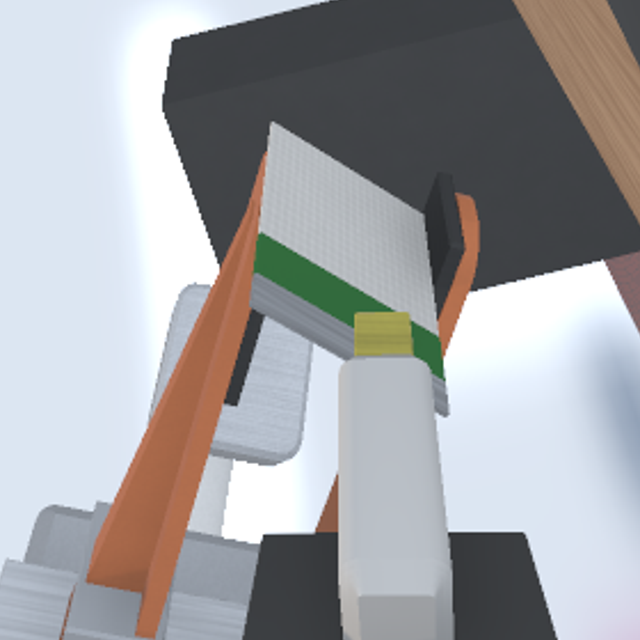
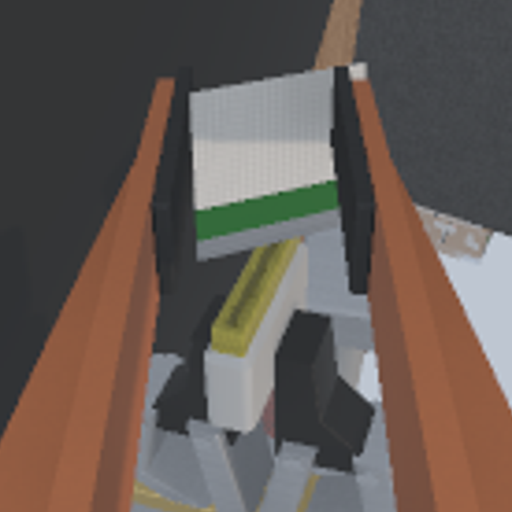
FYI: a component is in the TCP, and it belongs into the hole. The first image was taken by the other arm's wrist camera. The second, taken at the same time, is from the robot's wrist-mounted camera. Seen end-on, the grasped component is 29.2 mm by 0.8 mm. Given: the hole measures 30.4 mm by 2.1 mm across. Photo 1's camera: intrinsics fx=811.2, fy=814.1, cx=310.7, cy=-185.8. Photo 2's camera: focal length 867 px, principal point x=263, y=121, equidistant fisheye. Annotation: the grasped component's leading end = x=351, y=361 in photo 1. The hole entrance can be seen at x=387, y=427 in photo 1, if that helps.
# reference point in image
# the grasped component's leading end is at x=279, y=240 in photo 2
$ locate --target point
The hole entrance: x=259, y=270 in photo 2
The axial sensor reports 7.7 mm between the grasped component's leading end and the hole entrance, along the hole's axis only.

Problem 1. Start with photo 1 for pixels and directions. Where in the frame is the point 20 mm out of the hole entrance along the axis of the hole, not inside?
x=379, y=272
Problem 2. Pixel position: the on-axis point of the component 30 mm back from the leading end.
x=348, y=173
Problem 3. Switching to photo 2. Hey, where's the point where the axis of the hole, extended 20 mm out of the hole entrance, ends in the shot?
x=257, y=176
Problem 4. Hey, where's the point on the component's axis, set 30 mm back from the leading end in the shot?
x=280, y=81
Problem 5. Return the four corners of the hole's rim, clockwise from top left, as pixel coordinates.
x=278, y=222, x=288, y=224, x=236, y=326, x=224, y=324
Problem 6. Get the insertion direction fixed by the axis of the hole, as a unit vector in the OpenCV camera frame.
[0.01, 0.88, 0.48]
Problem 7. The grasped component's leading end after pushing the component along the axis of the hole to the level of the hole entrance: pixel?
x=279, y=274
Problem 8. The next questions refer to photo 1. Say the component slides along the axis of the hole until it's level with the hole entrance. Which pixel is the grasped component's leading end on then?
x=352, y=428
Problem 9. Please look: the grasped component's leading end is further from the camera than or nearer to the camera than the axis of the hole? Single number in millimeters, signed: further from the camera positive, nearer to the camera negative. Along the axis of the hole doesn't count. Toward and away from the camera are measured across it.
0.1
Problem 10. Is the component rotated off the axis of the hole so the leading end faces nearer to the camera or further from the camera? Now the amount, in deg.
further, 1 degree
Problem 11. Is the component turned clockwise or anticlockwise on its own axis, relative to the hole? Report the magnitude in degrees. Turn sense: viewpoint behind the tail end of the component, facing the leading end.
clockwise, 50 degrees
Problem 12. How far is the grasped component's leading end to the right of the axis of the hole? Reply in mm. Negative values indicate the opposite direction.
-3.8
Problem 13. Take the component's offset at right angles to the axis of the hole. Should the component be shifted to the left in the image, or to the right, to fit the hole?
It should be shifted to the right.
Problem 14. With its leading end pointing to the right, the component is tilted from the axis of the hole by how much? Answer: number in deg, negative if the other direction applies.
0
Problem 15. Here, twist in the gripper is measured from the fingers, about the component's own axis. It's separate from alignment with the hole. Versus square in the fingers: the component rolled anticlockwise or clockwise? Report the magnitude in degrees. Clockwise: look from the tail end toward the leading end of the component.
anticlockwise, 22 degrees
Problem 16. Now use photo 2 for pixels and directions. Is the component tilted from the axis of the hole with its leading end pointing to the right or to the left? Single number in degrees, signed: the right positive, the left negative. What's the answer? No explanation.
-1
